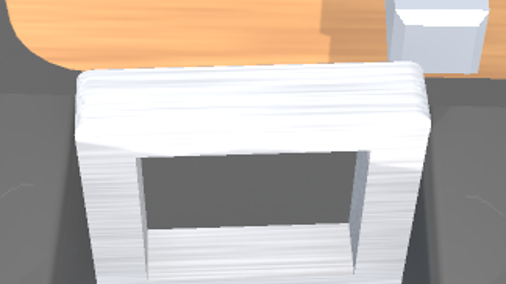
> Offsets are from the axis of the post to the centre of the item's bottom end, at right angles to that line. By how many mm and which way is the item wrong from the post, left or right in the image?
15.6 mm left
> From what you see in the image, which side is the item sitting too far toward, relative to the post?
The left
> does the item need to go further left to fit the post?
no
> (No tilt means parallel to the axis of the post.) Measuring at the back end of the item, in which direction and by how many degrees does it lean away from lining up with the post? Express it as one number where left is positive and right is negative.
-4°
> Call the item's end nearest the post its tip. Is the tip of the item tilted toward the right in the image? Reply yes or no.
no
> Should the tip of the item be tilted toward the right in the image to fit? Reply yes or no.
yes
